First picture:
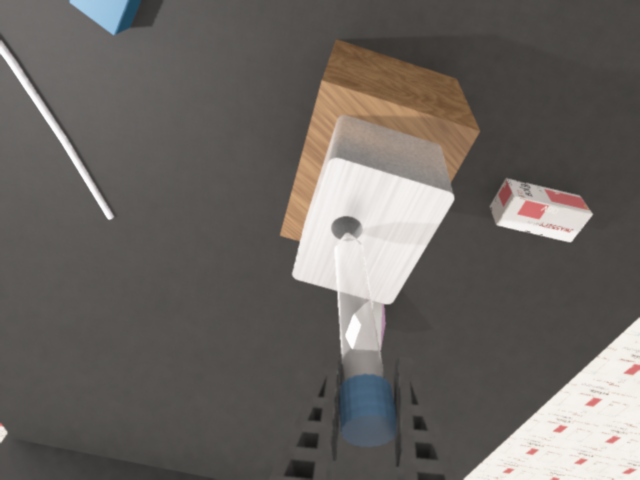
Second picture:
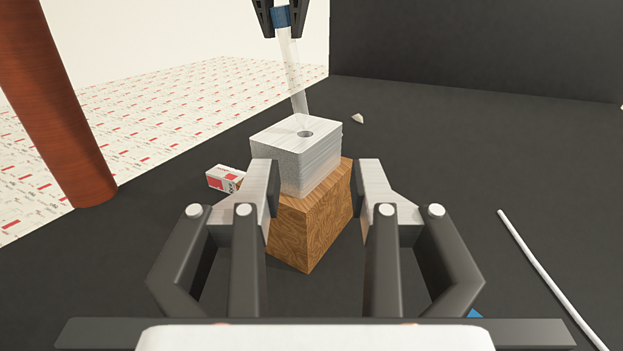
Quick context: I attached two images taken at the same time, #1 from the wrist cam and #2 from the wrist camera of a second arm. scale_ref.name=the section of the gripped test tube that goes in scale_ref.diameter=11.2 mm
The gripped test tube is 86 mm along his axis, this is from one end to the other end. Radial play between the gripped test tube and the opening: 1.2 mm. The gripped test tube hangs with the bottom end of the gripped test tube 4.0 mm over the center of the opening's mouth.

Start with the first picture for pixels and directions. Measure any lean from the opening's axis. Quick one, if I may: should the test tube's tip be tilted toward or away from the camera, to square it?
Toward

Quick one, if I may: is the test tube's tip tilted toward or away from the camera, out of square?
Away

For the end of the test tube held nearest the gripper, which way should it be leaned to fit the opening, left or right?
left

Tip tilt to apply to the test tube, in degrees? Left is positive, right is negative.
-7°

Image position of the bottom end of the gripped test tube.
(347, 235)

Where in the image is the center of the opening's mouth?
(346, 228)

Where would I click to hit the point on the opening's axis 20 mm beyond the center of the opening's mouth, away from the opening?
(343, 260)

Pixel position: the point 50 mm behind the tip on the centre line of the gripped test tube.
(357, 323)

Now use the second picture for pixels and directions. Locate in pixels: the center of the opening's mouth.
(305, 133)

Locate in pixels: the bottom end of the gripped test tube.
(304, 129)

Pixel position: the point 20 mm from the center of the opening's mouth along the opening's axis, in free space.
(304, 110)

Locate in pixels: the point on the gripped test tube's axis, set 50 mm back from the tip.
(292, 65)

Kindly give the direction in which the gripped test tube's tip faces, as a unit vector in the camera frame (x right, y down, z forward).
[0.15, 0.80, 0.58]

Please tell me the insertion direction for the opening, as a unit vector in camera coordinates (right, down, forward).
[0.01, 0.84, 0.55]

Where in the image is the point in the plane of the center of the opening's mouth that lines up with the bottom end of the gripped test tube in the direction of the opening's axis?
(304, 133)

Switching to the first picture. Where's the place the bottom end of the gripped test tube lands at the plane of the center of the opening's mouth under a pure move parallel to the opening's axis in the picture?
(348, 229)
